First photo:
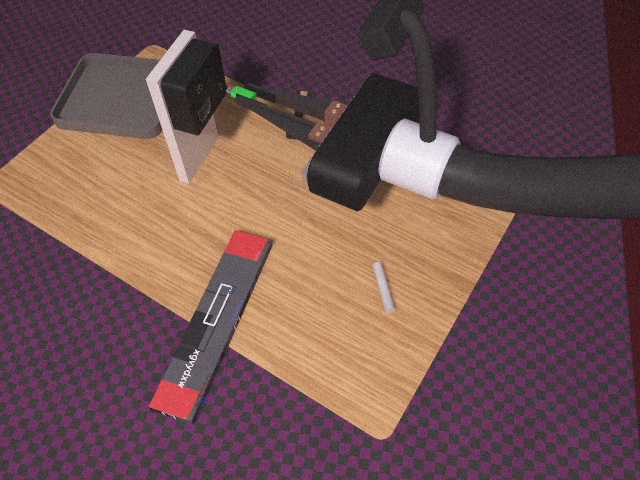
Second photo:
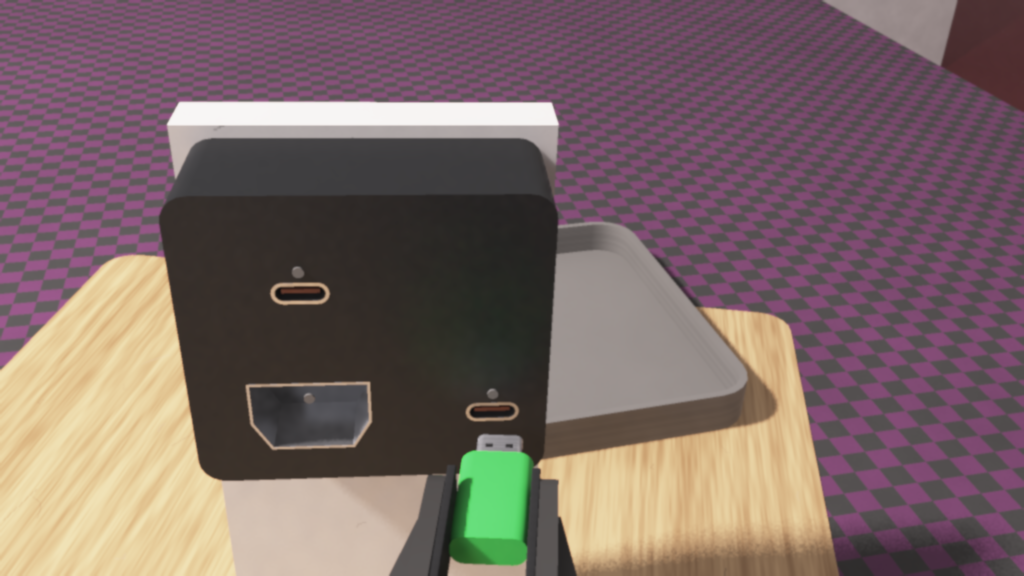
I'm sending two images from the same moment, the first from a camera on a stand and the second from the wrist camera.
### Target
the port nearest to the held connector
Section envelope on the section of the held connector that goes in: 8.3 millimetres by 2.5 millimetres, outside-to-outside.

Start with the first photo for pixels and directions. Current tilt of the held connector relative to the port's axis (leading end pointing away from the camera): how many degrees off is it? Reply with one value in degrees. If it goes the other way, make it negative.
6.3
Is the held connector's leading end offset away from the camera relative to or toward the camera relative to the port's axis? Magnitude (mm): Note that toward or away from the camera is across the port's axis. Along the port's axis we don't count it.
1.5 mm away
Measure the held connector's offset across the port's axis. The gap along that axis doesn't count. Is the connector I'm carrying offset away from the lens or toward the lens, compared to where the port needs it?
It's offset away from the lens.
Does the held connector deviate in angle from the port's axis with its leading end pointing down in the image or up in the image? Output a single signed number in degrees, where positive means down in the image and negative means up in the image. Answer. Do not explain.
-5.1
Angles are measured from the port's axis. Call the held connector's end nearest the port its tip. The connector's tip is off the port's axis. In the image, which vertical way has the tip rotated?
Up
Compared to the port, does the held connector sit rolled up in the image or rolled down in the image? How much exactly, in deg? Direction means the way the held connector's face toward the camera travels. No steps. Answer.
1.9 deg down
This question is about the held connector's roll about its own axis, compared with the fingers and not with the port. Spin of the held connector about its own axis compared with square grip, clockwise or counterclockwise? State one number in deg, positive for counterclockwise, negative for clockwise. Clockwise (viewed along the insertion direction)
0.0
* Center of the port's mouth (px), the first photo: (220, 87)
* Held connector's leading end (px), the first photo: (228, 88)
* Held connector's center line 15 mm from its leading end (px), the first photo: (240, 93)
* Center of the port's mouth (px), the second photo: (492, 411)
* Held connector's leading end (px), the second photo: (500, 439)
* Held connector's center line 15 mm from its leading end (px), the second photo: (494, 493)
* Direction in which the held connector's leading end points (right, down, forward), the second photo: [0.05, -0.50, 0.86]
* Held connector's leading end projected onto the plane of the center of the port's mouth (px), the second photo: (497, 415)
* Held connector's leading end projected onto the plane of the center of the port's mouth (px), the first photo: (221, 87)
